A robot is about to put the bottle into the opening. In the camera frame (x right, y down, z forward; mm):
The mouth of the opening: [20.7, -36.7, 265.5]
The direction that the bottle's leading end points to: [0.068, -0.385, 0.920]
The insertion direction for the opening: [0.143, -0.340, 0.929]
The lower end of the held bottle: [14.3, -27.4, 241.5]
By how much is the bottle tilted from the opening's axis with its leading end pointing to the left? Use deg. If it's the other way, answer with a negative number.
4

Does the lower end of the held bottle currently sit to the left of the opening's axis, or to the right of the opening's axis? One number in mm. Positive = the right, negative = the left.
-3

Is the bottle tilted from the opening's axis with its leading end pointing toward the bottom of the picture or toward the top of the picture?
Up

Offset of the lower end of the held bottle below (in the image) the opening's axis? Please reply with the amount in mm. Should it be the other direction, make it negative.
0
